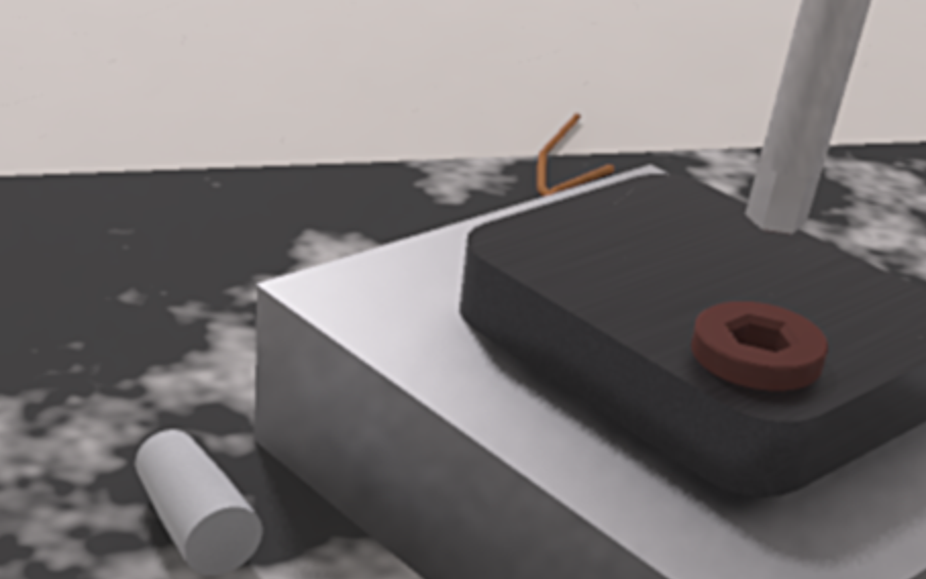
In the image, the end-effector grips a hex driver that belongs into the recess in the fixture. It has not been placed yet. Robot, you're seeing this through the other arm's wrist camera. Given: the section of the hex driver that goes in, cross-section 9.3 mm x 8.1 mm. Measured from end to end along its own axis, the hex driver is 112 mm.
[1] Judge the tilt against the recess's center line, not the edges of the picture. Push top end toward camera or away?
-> away
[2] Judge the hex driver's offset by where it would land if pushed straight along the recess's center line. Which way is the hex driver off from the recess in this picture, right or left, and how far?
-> Left, 2.2 mm
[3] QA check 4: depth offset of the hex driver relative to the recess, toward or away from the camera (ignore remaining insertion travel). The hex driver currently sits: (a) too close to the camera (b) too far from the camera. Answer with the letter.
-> a
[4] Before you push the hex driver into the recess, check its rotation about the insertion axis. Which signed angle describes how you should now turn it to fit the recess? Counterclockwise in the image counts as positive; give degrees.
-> -12°
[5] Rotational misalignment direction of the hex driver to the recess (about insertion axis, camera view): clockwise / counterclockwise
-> counterclockwise
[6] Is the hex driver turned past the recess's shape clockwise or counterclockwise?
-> counterclockwise
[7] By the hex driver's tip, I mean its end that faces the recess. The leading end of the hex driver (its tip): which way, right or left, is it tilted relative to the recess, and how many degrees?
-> Left, 2°
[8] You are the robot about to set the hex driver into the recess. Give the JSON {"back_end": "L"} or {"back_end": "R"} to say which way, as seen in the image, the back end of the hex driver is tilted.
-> {"back_end": "R"}
